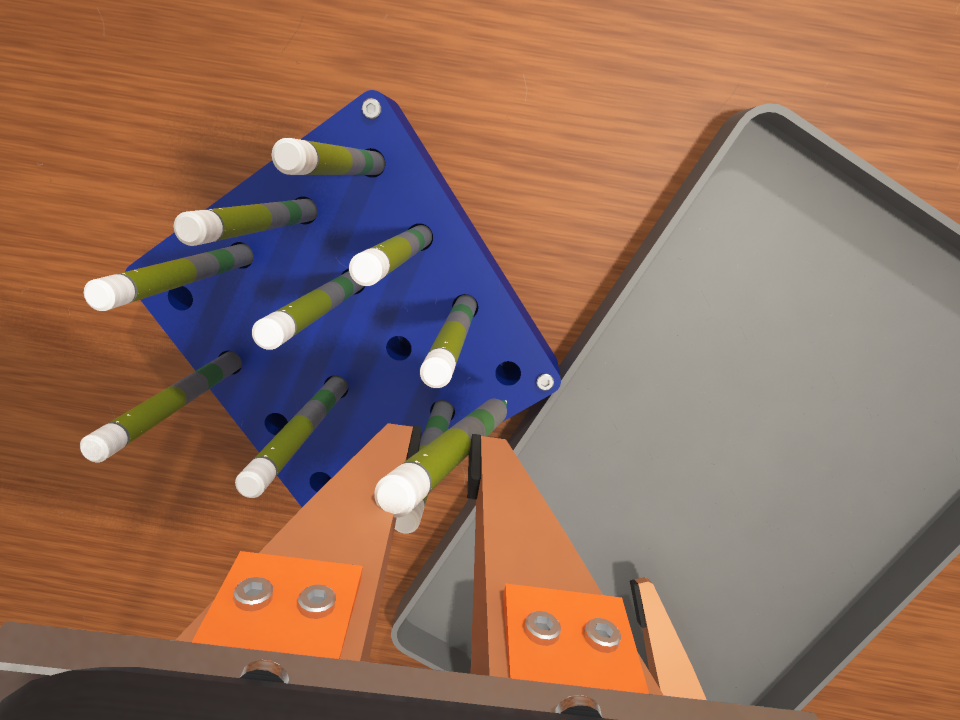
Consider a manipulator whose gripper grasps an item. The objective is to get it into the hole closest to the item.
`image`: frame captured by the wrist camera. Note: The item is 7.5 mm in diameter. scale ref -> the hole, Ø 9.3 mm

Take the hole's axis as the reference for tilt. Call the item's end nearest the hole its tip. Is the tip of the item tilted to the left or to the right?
The tip is tilted to the right.
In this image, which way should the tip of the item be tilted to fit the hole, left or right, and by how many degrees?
Left, 11 degrees
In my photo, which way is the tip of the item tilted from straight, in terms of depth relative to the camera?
Away from the camera
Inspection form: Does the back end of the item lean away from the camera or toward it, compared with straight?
The back end leans 10° toward the camera.
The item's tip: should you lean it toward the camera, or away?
toward
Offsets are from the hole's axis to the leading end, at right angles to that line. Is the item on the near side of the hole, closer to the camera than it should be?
No
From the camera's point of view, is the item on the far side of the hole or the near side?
The far side
